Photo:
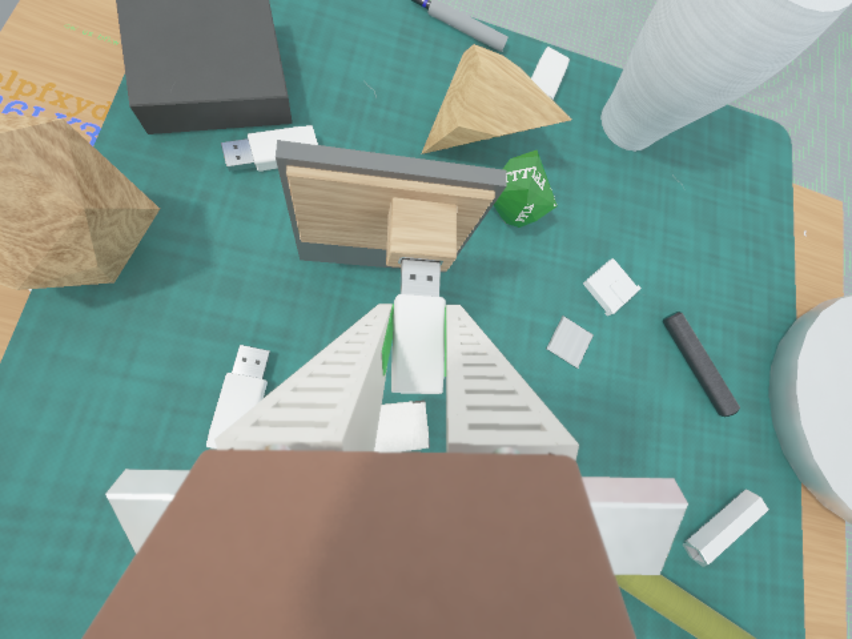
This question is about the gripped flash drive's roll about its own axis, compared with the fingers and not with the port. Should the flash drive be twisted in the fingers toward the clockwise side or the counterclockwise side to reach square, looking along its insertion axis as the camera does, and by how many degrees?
the counterclockwise side, 13 degrees
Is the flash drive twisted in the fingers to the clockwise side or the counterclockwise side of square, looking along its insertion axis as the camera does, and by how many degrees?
the clockwise side, 13 degrees
